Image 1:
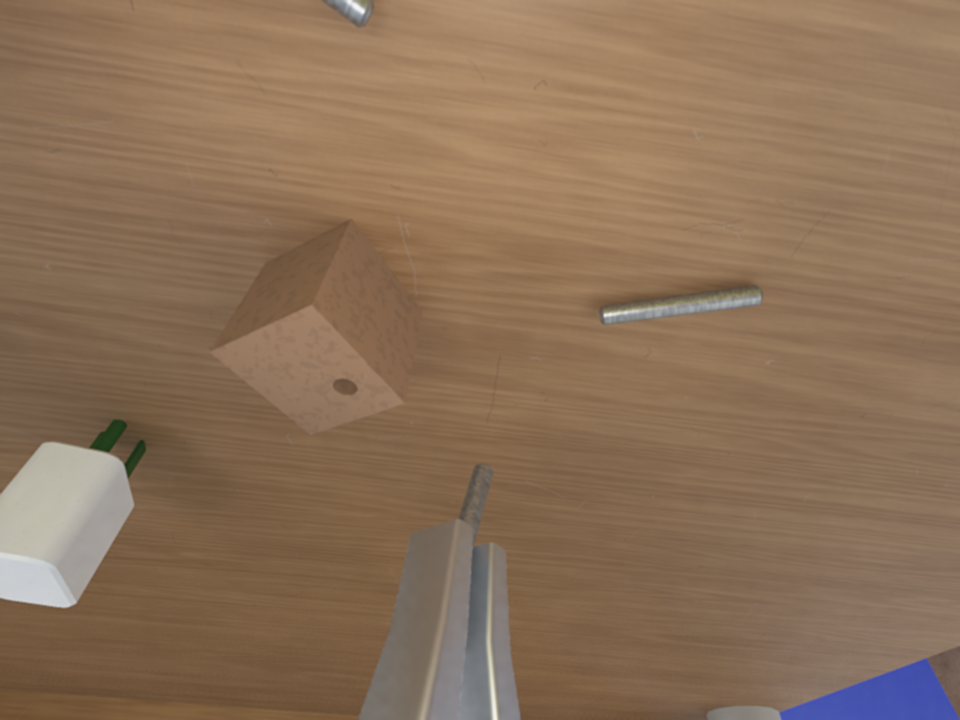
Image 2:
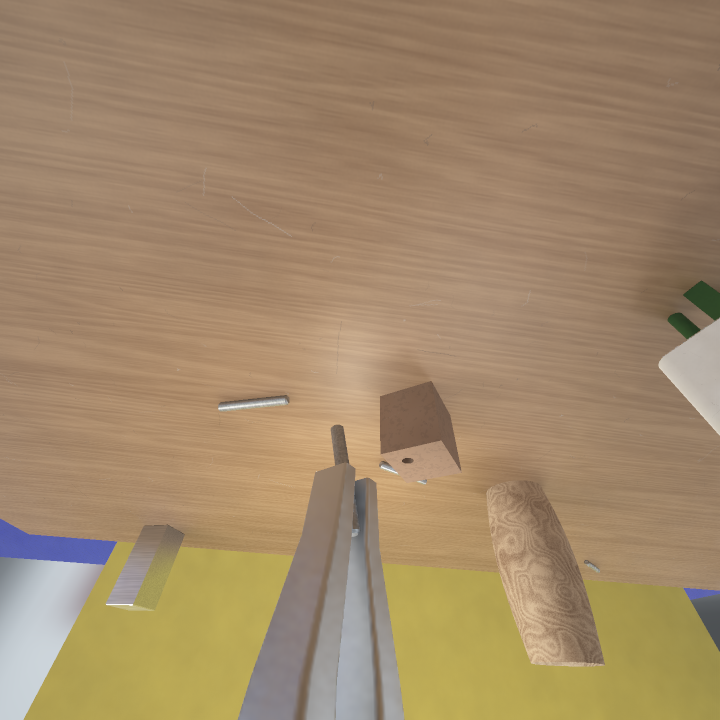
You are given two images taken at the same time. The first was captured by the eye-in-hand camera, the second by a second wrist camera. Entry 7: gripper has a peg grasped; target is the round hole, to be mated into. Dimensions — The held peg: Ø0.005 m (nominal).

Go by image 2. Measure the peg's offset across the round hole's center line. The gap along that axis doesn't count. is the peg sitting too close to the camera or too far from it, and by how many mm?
too close to the camera, 27.6 mm

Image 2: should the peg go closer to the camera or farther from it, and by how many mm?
farther from the camera, 27.6 mm

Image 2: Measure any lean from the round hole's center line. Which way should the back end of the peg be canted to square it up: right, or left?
It should be canted left.

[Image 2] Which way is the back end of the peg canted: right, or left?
It's canted right.

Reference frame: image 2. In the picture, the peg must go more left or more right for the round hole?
More right
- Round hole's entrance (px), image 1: [345, 387]
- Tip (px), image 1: [484, 467]
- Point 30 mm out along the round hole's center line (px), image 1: [303, 517]
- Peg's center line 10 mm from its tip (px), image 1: [474, 503]
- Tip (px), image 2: [336, 427]
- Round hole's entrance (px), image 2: [407, 460]
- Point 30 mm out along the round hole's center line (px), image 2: [413, 534]
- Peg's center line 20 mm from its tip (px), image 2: [343, 476]
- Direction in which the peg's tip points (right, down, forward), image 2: [-0.17, -0.68, 0.71]
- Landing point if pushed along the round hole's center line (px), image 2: [337, 423]
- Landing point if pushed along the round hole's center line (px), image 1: [484, 462]
